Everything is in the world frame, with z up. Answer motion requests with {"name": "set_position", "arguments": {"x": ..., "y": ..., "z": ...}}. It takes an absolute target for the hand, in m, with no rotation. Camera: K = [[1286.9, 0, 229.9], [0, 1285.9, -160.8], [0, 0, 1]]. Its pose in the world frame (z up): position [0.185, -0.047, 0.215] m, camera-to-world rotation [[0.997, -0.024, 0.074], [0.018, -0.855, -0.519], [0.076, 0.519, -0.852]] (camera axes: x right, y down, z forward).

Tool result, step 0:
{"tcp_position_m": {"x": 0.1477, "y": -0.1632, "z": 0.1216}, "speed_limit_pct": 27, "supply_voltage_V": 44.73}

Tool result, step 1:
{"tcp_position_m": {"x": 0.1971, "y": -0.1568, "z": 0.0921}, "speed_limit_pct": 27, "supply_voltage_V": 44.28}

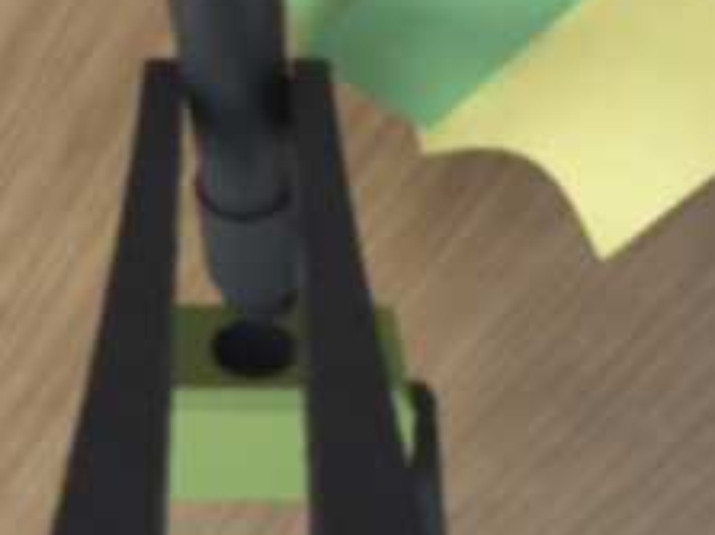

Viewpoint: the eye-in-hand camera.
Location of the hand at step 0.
{"x": 0.1477, "y": -0.1632, "z": 0.1216}

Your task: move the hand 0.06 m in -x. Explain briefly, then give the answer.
Now at {"x": 0.1971, "y": -0.1568, "z": 0.0921}
Move by {"x": -0.0600, "y": 0.0000, "z": 0.0000}
x: 0.1971 - 0.0600 = 0.1371
y: -0.1568 + 0.0000 = -0.1568
z: 0.0921 + 0.0000 = 0.0921
Answer: {"name": "set_position", "arguments": {"x": 0.1371, "y": -0.1568, "z": 0.0921}}
